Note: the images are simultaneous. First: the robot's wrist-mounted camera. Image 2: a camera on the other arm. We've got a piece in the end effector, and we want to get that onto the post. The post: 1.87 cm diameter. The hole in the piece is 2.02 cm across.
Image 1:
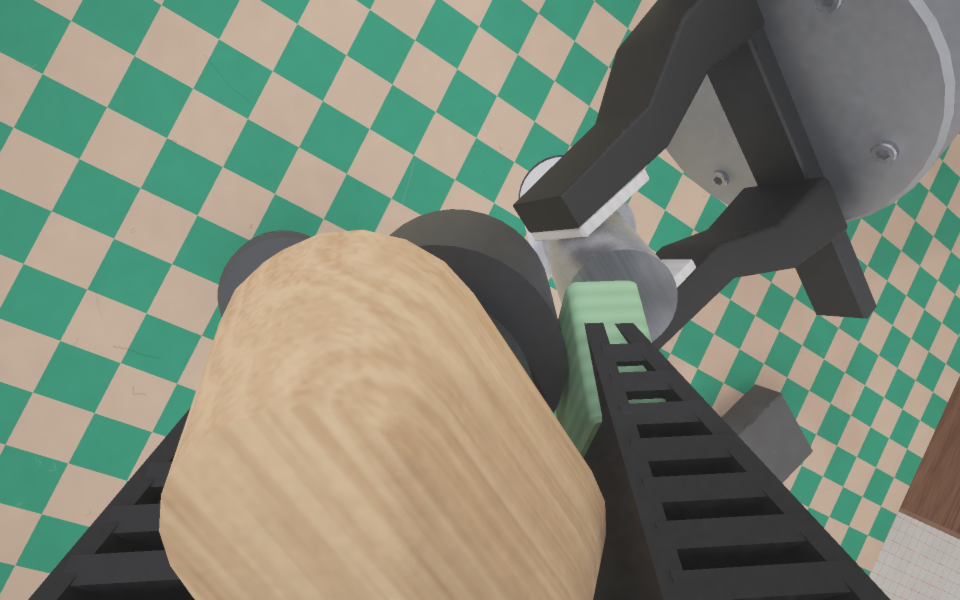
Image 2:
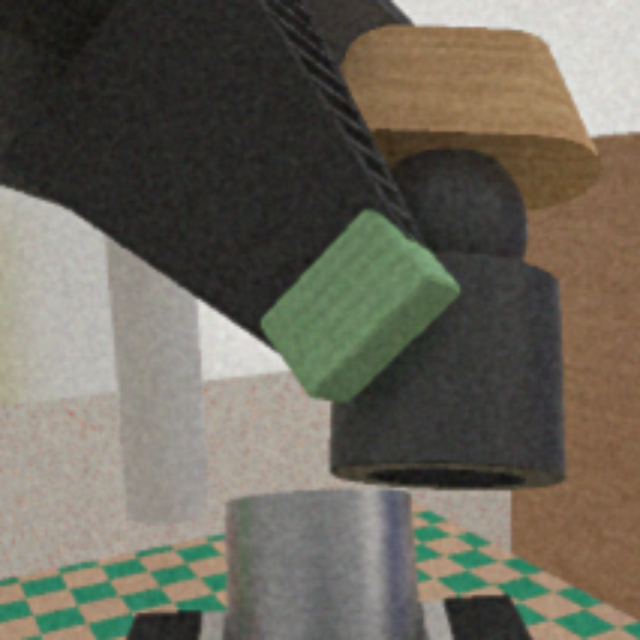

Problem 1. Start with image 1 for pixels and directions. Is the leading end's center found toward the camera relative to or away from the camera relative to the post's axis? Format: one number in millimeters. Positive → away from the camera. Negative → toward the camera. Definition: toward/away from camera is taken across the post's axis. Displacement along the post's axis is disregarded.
-8.8
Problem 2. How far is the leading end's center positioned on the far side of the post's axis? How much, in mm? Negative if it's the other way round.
-8.8
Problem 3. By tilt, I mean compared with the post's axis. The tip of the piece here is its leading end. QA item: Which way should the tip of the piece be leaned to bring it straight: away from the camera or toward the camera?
The tip should be leaned 5° toward the camera.
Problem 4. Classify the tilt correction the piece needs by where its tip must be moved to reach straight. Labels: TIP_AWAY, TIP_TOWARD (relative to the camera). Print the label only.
TIP_TOWARD
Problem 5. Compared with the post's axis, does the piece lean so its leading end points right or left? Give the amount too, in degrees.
1 deg right
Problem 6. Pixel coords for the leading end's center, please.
(457, 301)
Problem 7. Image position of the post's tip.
(620, 303)
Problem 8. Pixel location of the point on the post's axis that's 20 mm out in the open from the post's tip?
(654, 362)
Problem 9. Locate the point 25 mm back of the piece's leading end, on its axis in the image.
(439, 368)
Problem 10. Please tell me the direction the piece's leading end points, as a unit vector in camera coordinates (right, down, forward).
[0.04, -0.31, 0.95]
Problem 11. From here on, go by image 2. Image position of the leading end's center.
(445, 478)
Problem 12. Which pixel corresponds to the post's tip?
(318, 499)
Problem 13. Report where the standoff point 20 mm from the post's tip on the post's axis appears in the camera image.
(309, 311)
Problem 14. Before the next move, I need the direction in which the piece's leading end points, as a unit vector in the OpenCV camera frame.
[-0.05, 0.96, -0.27]
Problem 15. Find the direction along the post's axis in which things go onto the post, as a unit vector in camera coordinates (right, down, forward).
[0.05, 0.96, -0.28]
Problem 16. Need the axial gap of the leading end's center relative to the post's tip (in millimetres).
3.8
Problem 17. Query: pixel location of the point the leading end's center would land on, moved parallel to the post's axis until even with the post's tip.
(448, 509)
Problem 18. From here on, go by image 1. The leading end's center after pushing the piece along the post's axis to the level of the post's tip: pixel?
(457, 292)
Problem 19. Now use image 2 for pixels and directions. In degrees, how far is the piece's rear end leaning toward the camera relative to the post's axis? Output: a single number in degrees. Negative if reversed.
0
